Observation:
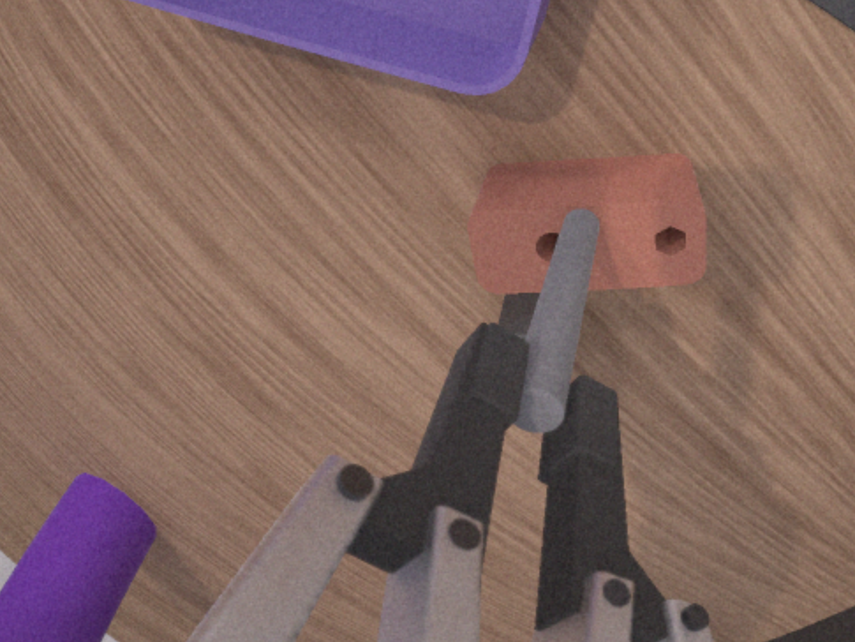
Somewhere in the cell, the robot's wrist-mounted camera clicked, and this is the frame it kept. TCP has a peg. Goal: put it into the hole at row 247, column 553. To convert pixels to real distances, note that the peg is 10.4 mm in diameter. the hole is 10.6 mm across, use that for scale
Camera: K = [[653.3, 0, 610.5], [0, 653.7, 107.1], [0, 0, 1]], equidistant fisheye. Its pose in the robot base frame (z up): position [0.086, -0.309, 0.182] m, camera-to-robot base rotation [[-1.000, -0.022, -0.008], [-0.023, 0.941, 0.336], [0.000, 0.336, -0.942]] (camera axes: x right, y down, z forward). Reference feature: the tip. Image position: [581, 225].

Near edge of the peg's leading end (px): [583, 208]
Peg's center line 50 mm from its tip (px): [558, 316]
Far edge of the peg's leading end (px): [579, 241]
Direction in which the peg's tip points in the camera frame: [0.06, -0.23, 0.97]
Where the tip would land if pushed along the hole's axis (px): [581, 219]
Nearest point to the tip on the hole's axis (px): [552, 253]
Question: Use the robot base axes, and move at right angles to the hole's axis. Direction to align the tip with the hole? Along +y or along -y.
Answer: +y
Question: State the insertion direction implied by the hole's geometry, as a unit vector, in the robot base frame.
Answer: [0.00, 0.00, -1.00]
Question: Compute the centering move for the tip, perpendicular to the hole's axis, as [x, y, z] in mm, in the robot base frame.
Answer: [8.4, 9.9, 0.0]
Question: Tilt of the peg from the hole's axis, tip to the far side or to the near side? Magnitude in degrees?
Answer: Far side, 6°
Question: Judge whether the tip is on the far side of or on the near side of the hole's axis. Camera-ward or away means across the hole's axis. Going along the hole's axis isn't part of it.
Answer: Near side
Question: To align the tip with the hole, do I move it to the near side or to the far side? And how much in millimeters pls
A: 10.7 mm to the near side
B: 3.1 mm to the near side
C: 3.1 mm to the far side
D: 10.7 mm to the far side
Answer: D
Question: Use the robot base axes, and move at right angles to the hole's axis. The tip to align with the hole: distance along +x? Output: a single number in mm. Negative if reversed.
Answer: 8.4
